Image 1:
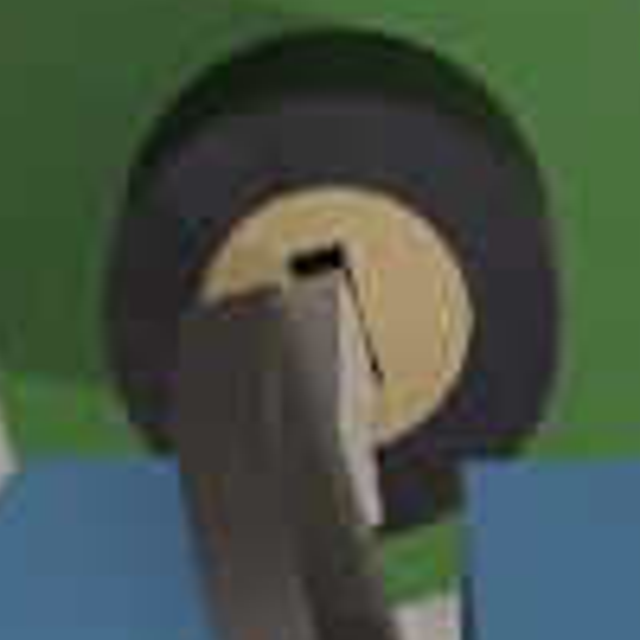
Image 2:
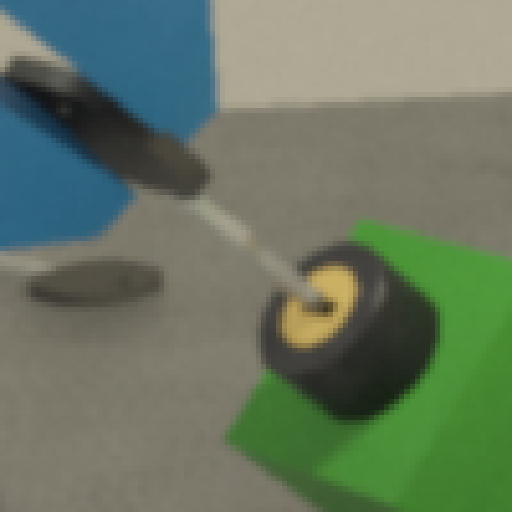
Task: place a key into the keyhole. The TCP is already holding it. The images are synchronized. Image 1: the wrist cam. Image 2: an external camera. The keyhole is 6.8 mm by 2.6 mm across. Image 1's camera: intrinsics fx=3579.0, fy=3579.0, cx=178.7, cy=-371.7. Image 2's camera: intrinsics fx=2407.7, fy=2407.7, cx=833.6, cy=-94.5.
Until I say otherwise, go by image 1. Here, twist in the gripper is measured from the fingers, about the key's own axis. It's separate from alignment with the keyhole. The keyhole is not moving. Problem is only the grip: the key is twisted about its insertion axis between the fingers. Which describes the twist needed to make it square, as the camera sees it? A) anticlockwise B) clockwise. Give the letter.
B
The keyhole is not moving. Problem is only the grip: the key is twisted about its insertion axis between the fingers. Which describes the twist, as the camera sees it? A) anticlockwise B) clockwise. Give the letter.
A
